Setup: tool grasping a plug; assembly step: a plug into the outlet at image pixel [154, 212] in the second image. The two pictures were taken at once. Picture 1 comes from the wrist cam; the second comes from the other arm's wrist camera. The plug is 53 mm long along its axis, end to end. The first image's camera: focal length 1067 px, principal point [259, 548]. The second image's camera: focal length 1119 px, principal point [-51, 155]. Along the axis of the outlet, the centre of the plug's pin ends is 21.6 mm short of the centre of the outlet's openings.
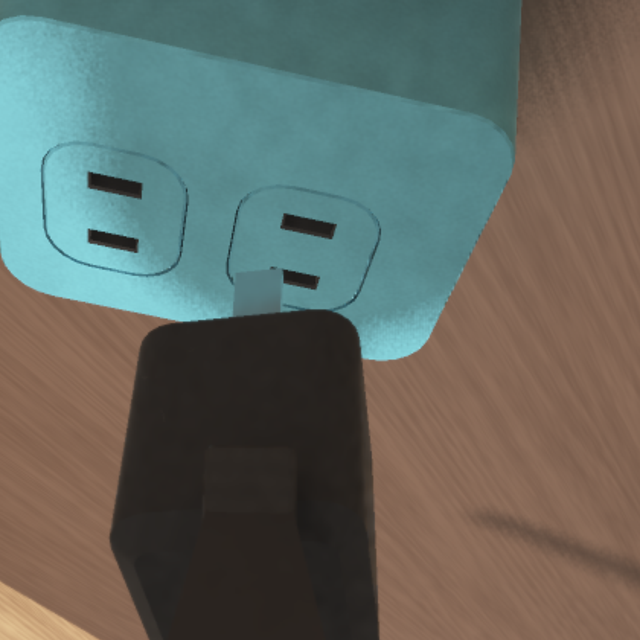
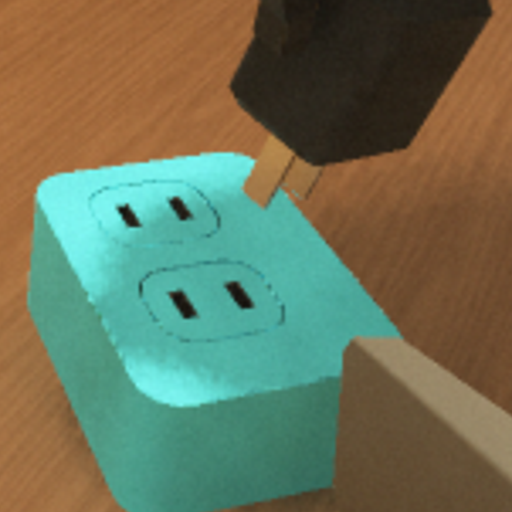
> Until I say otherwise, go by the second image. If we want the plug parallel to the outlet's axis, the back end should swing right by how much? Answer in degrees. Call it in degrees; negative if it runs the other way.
-14
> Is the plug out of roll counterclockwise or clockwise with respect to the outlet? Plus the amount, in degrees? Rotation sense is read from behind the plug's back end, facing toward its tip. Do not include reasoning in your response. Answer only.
counterclockwise, 19°
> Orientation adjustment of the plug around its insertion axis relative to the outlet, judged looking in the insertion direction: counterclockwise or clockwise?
clockwise
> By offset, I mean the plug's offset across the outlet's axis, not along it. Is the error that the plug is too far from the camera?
No
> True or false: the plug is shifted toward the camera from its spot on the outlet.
True
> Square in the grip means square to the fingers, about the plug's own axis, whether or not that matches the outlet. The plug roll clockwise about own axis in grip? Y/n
no
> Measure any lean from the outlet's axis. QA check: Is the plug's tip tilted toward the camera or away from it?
The tip is tilted 5° toward the camera.
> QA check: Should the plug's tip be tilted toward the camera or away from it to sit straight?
The tip should be tilted 5° away from the camera.
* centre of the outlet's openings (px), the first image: [113, 214]
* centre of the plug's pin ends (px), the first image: [266, 310]
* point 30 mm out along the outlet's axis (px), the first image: [74, 372]
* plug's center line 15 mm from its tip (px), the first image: [262, 383]
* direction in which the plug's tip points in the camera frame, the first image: [0.04, -0.78, 0.62]
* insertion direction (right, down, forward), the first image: [0.13, -0.90, 0.42]
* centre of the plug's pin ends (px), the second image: [273, 195]
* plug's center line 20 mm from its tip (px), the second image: [318, 115]
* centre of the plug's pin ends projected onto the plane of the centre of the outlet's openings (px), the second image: [254, 276]
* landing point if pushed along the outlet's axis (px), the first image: [285, 193]
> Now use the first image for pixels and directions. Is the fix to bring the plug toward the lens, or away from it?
Away from the lens, 13 mm.
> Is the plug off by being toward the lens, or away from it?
Toward the lens, 13 mm.
